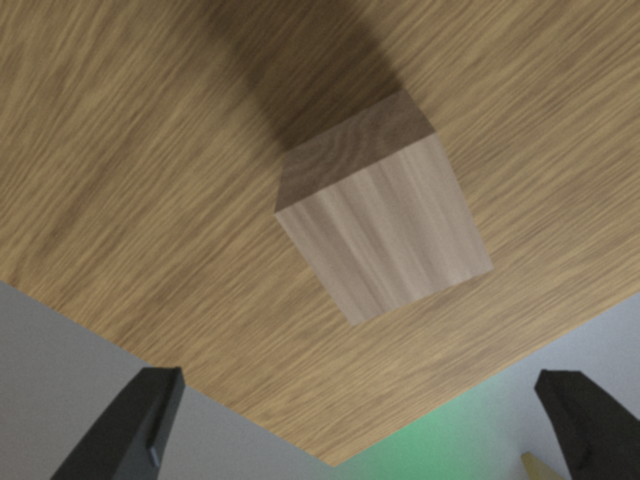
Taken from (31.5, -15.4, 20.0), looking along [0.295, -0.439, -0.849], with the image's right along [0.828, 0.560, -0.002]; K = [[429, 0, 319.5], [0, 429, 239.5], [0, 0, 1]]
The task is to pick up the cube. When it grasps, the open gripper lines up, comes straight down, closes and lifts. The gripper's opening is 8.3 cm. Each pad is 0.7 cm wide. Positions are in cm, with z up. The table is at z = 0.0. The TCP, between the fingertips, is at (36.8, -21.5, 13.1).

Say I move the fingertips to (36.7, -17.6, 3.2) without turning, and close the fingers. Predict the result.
It slips out as the fingers close.

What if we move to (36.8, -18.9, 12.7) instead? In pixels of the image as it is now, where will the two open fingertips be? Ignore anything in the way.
(240, 292) and (626, 295)

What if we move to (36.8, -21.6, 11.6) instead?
(198, 332) and (510, 334)

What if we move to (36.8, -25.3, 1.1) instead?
(216, 229) and (378, 231)

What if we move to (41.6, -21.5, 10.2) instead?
(345, 360) and (599, 362)

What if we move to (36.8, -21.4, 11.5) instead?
(203, 322) and (515, 325)

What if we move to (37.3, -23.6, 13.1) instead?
(168, 427) and (487, 429)
